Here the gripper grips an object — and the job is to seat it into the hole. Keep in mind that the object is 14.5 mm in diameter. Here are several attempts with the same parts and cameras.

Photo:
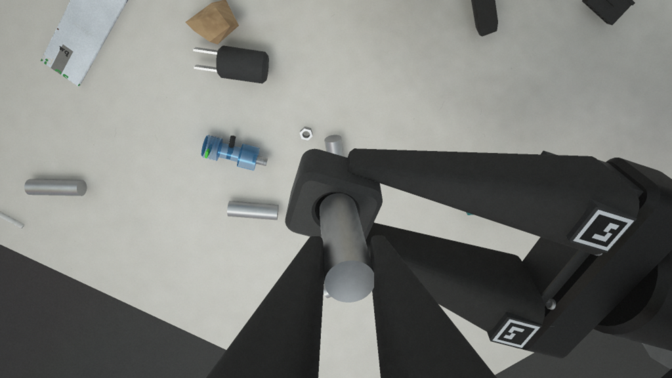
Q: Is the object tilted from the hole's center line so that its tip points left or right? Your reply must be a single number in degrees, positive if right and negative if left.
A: -5

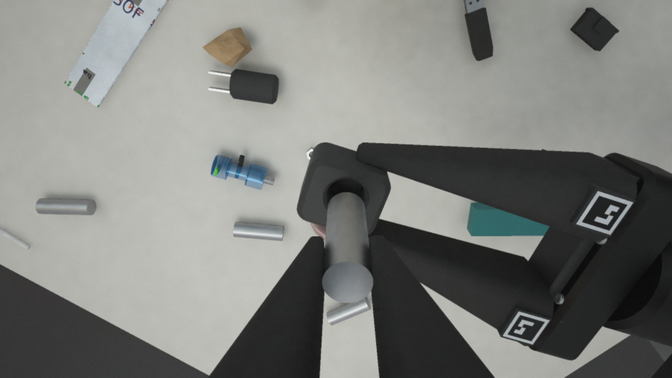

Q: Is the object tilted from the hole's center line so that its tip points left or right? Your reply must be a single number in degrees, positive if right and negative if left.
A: 0

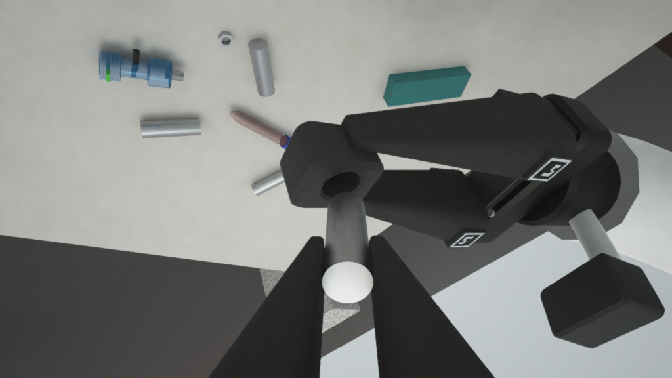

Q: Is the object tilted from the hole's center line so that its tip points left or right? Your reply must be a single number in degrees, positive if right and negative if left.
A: +9

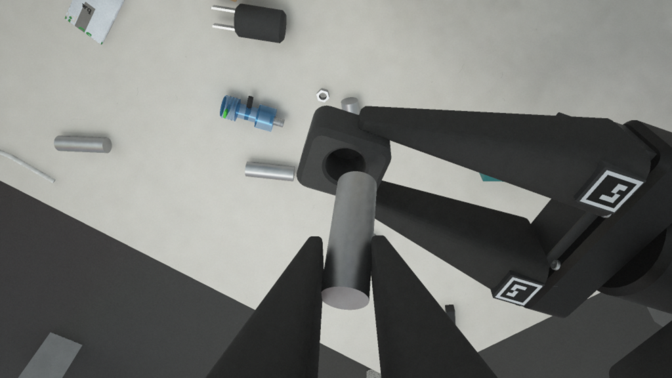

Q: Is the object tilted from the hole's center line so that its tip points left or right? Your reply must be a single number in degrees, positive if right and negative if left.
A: +3

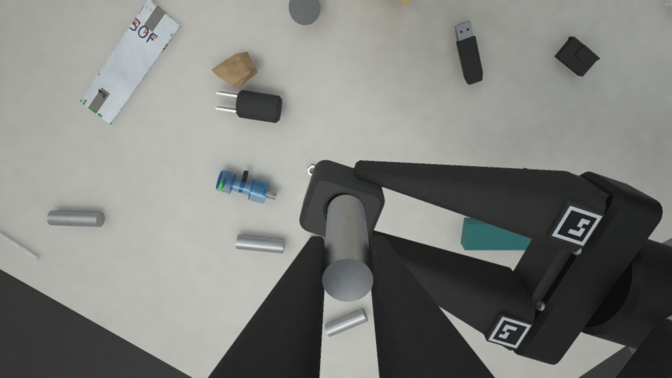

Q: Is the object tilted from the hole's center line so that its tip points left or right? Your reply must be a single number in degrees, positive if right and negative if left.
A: 0

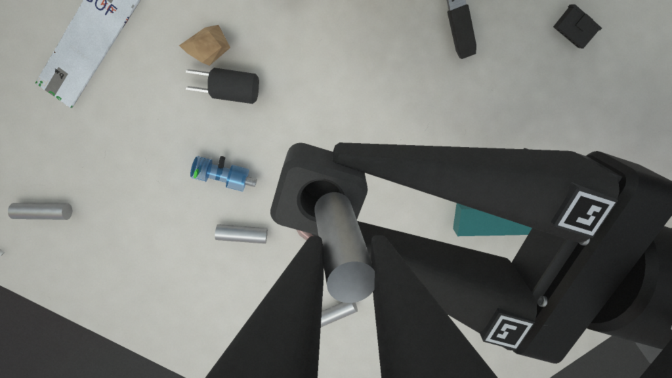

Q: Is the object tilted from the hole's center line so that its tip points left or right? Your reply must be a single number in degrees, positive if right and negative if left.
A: -7

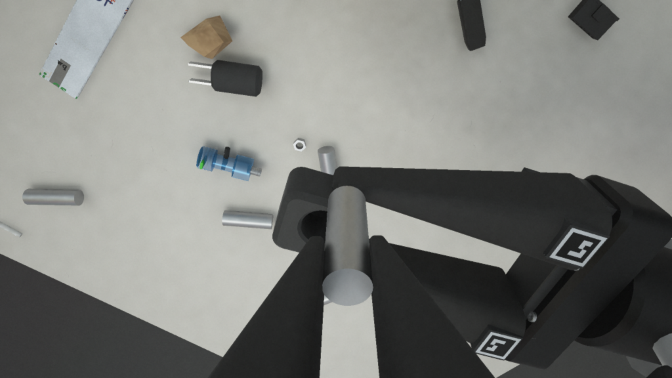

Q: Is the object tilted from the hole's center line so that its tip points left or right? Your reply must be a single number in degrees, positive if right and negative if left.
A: 0

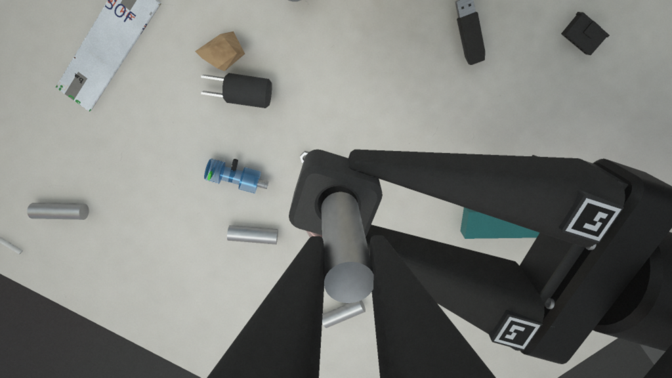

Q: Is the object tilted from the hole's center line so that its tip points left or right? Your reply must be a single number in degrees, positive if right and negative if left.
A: -3
